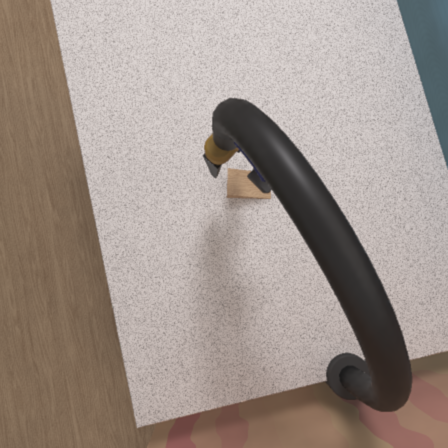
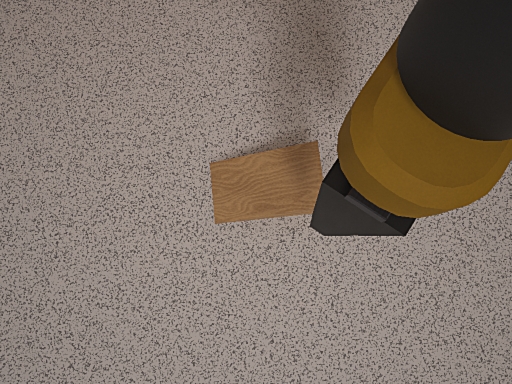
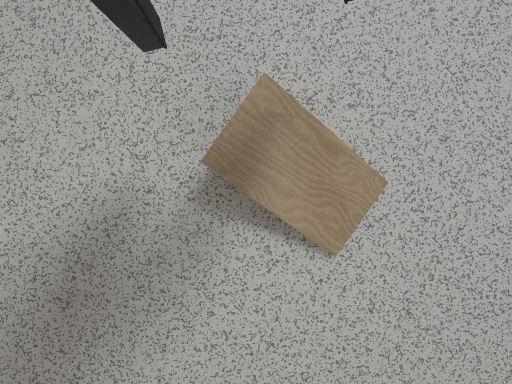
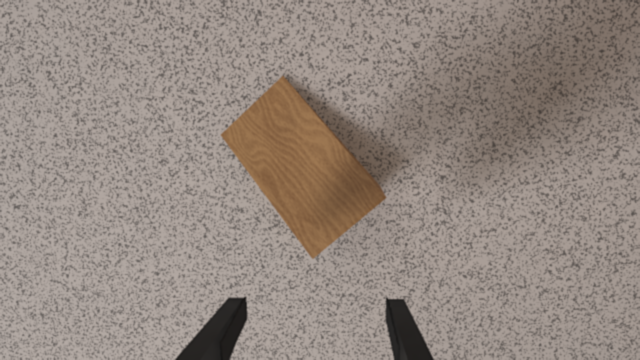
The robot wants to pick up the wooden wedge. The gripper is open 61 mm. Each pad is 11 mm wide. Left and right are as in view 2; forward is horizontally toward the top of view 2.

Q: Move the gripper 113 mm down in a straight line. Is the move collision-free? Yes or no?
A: No
